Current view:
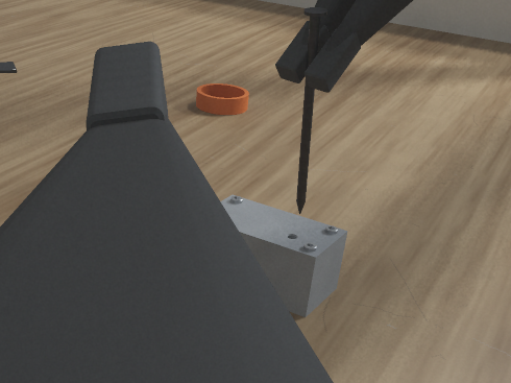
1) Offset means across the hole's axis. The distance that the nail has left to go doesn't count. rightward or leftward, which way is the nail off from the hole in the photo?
rightward
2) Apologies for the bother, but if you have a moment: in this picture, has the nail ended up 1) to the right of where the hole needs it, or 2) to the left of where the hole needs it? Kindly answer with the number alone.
1
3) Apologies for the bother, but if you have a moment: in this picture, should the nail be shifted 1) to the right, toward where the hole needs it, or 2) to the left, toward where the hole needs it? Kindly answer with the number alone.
2
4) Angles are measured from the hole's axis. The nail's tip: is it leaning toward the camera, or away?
away
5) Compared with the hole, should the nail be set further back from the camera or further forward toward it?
Further back
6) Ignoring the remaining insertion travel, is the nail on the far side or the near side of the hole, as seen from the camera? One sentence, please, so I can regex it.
It is on the near side.
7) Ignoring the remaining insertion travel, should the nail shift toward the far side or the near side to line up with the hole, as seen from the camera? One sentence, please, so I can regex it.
It should shift toward the far side.
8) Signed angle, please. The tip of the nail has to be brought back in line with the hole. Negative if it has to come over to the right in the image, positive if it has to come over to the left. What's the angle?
4°
